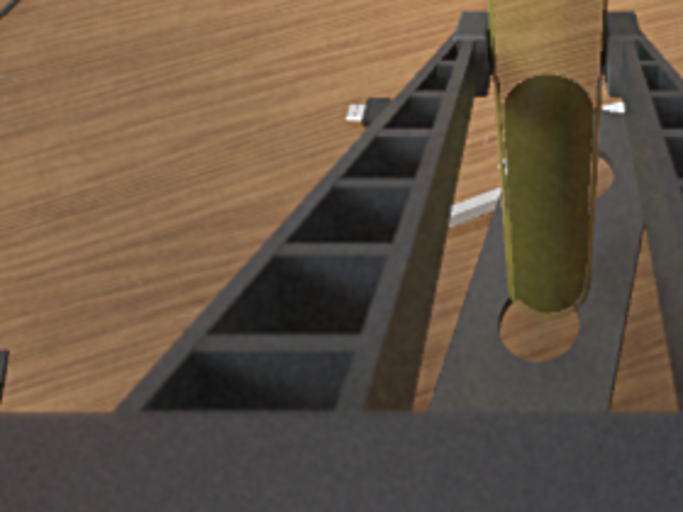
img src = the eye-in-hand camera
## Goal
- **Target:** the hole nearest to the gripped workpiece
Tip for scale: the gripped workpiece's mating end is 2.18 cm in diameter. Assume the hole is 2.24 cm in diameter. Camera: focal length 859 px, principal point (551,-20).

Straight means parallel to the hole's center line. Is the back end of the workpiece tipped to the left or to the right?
right
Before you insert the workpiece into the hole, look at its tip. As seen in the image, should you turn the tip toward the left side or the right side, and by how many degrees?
The right side, 3.2 degrees
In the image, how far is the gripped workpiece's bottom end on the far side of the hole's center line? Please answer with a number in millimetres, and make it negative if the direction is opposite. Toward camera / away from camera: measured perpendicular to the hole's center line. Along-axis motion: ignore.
1.2
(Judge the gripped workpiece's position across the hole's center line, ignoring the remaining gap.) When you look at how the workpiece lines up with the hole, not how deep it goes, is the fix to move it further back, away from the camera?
No
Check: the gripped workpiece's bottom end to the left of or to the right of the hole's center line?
right
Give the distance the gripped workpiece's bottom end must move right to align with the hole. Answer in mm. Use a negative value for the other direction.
-3.9
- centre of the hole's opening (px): (539,321)
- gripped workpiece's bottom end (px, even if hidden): (549,282)
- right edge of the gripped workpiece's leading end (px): (586,277)
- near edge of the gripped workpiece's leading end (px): (553,318)
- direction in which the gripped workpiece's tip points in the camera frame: [0.00, 0.74, 0.67]
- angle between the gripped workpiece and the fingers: 62.7 degrees
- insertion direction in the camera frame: [0.06, 0.74, 0.67]
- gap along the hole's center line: 18.0 mm
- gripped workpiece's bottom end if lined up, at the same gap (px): (534,288)
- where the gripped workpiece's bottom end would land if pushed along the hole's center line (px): (552,314)
